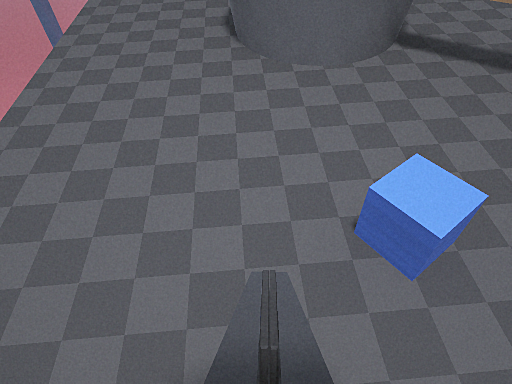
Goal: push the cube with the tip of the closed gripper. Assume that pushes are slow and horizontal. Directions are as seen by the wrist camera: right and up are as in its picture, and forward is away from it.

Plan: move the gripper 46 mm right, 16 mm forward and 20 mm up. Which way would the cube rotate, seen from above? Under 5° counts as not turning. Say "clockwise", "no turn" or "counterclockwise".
clockwise

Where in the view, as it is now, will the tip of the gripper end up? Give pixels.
[387, 220]
